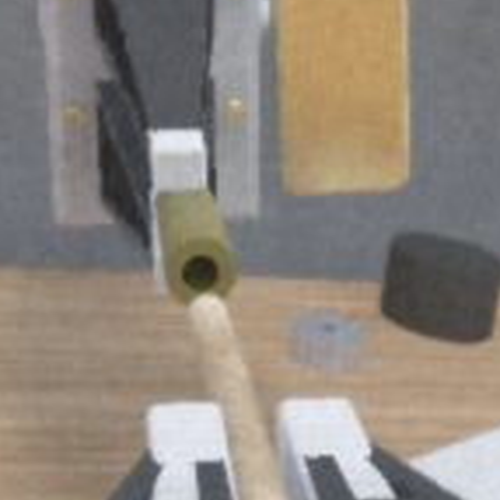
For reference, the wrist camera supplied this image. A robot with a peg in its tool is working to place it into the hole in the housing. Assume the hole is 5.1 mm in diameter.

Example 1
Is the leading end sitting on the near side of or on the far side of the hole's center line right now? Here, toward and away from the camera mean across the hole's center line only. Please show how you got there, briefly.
Leading end at [206, 311], hole at [200, 273]
Gap along the axis ≈ 8.3 mm
Pushed straight in, it lands at [200, 288]
Its miss has a component of 15.1 px to the far side
Scale that way ≈ 7.14 px/mm
Offset = 15.1 / 7.14 = 2.1 mm
Final answer: far side
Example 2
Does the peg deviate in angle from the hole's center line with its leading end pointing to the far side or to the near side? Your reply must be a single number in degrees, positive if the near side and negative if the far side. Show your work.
If it were straight, the peg would be seen about 21° from end-on
It's seen about 25° from end-on
Its back end leans 25 - 21 = 4° to the far side, so its leading end points to the near side
Final answer: 4
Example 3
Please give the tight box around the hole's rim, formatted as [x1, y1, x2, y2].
[181, 254, 219, 291]
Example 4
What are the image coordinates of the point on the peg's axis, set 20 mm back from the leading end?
[228, 387]
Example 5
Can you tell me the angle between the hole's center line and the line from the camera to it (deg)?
20
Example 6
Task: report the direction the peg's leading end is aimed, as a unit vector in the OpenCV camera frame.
[-0.07, -0.15, 0.99]
